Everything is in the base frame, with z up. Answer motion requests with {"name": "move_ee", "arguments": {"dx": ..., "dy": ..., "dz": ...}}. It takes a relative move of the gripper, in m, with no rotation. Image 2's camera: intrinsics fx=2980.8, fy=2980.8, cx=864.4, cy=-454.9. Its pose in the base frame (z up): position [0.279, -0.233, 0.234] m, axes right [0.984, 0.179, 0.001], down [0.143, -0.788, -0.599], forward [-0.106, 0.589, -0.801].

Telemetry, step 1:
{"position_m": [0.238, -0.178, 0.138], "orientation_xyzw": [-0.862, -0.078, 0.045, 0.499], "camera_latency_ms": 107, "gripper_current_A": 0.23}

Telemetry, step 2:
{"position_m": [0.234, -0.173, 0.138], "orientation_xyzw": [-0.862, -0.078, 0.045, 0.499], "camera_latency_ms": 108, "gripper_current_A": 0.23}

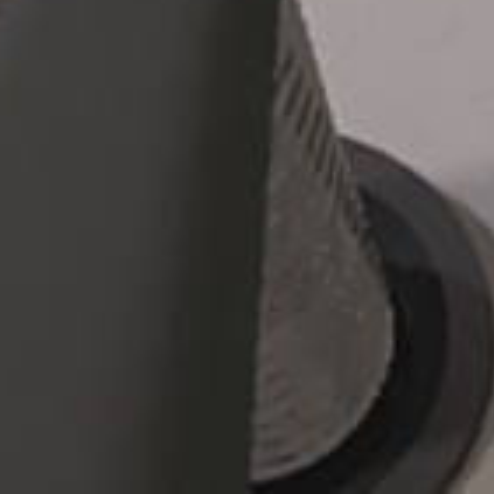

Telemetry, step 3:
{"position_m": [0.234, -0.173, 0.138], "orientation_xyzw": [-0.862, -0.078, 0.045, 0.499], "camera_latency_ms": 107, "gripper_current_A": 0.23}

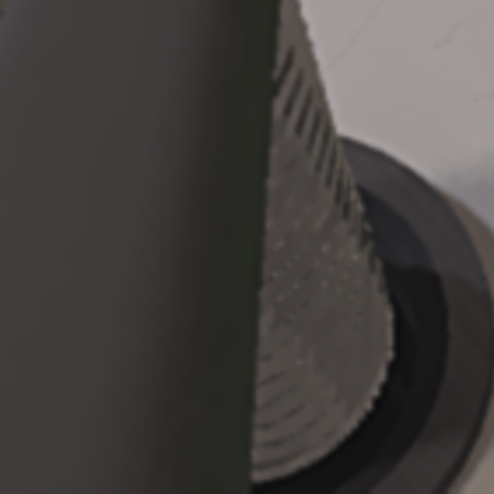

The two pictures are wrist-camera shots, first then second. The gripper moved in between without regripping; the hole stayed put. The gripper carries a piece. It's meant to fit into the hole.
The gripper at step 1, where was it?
[0.238, -0.178, 0.138]

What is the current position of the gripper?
[0.234, -0.173, 0.138]
